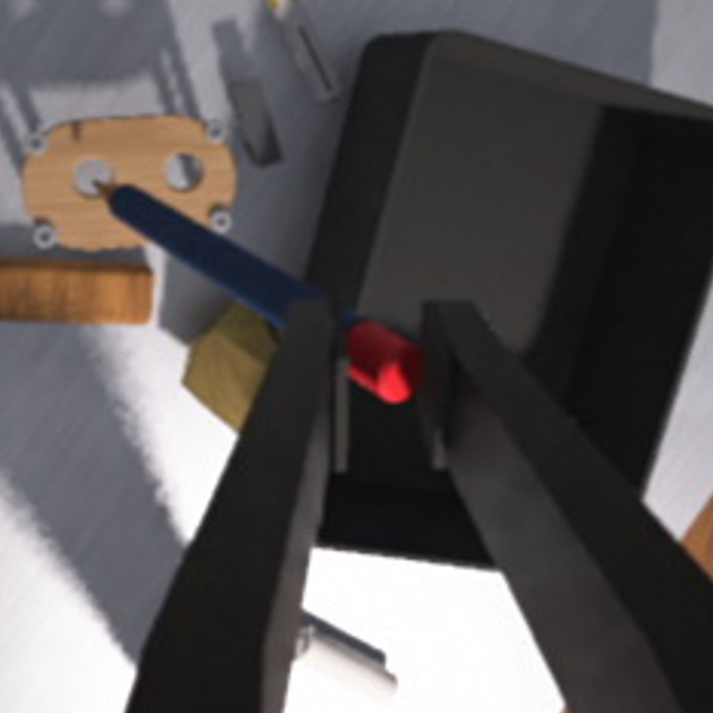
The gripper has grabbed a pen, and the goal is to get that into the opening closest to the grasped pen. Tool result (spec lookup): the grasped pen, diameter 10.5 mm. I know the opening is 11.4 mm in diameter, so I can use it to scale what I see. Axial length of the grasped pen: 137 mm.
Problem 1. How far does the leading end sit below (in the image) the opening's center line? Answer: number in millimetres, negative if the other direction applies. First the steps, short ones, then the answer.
Leading end at x=93, y=182, opening at x=92, y=177
Gap along the axis ≈ 7.8 mm
Pushed straight in, it lands at x=92, y=179
Its miss has a component of 1.2 px toward the bottom of the picture
Scale that way ≈ 3.43 px/mm
Offset = 1.2 / 3.43 = 0.3 mm
Answer: 0.3

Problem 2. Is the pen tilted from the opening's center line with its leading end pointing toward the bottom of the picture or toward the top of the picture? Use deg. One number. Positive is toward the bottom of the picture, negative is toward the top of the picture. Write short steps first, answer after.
Leading end at x=93, y=182
50 mm back along its center line: x=176, y=233
If it were straight, that would be at x=103, y=208
The difference has a component of 30.6 px toward the bottom of the picture
At about 4.12 px/mm, that's 30.6 / 4.12 = 7.4 mm
Its tail end leans asin(7.4 / 50) = 9° that way, so its leading end points toward the top of the picture
Answer: -9

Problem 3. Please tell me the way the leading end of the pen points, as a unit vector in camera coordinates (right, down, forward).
[-0.56, -0.31, 0.77]

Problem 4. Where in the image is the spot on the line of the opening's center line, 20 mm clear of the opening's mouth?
x=95, y=186

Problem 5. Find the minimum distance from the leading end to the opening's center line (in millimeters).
0.4
